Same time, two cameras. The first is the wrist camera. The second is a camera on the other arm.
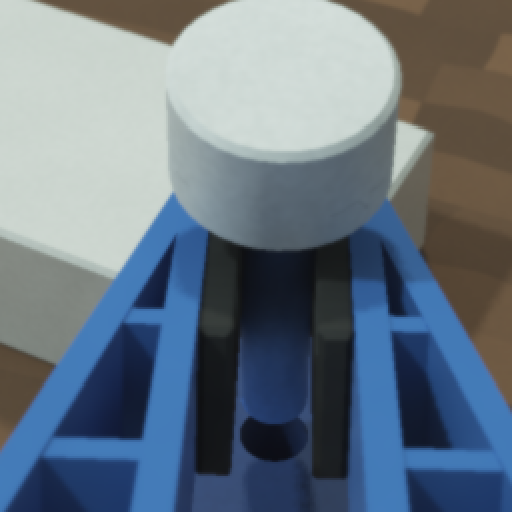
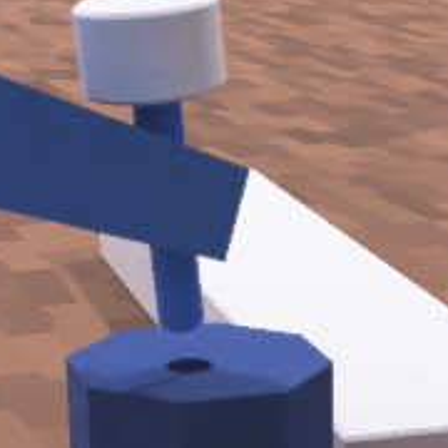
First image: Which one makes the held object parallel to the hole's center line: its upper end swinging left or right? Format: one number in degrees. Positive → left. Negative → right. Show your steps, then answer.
Leading end at (273, 401)
30 mm back along its center line: (281, 141)
If it were straight, that would be at (282, 109)
The difference has a component of 0.4 px left
At about 14.59 px/mm, that's 0.4 / 14.59 = 0.0 mm
Its upper end leans asin(0.0 / 30) = 0° that way
Answer: 0
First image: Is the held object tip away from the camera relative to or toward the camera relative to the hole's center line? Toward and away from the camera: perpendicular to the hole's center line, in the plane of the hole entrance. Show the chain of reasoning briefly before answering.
The first image: leading end at (273, 401), hole at (273, 434)
The second image: leading end at (182, 326), hole at (189, 365)
Let g be the gap along the axis, d the offset away from the first image's camera, and s the offset to the right in the first image
s ≈ -0.1 mm
In the first image it looks 2.5 mm out along the axis: 0.65 g + 0.76 d = 2.5
In the second image it looks 4.5 mm out along the axis: 0.95 g + 0.19 d - 0.24 s = 4.5
Solving: g = 4.9 mm, d = -0.9 mm
Answer: toward
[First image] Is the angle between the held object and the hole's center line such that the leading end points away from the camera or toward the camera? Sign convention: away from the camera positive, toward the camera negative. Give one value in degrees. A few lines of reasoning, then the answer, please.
If it were straight, the held object would be seen about 42° from end-on
It's seen about 35° from end-on
Its upper end leans 42 - 35 = 7° toward the camera, so its leading end points away from the camera
Answer: 7
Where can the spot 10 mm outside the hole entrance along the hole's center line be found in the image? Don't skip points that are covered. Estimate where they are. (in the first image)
(276, 349)
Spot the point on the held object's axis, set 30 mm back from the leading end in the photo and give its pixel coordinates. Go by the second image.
(152, 64)
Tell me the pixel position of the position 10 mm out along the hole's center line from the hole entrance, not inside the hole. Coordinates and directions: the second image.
(187, 281)
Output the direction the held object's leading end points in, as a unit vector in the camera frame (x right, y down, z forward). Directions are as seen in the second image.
[0.08, 0.91, 0.40]
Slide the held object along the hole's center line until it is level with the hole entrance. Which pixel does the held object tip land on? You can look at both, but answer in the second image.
(183, 366)
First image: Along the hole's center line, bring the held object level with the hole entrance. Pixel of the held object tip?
(272, 441)
